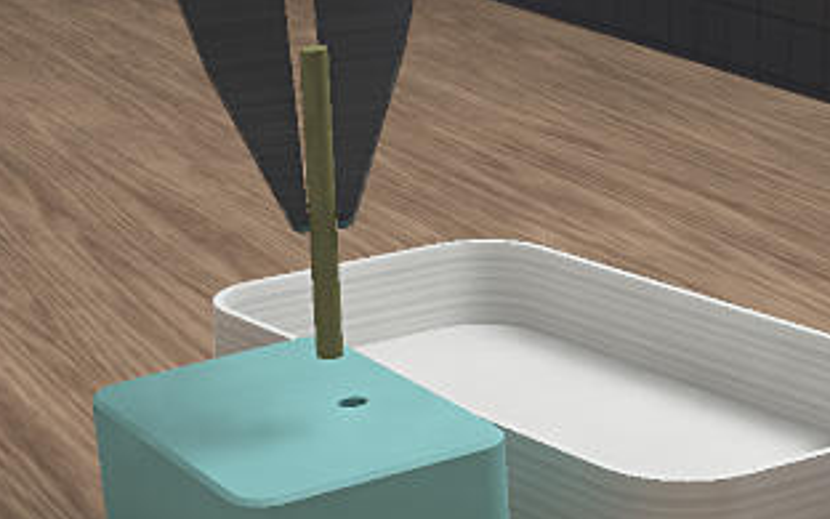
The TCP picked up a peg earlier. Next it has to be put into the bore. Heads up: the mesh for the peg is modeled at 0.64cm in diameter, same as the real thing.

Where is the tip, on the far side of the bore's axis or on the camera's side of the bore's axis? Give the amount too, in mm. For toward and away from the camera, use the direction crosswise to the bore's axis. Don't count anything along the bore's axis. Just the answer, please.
12 mm to the camera's side
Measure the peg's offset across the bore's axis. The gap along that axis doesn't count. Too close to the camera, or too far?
Too close.
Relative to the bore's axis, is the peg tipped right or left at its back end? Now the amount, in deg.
2° right
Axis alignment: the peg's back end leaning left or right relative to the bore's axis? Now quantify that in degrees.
2° right
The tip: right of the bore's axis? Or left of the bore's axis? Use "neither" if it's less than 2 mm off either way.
left
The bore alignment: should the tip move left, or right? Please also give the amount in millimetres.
4 mm right
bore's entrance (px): (351, 401)
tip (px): (329, 354)
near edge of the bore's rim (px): (352, 406)
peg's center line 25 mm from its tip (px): (324, 252)
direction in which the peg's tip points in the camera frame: [0.09, 0.93, 0.36]
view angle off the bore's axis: 70°
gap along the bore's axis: 16 mm
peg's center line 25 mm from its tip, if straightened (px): (321, 252)
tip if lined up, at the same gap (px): (346, 337)
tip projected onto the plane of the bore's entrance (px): (335, 420)
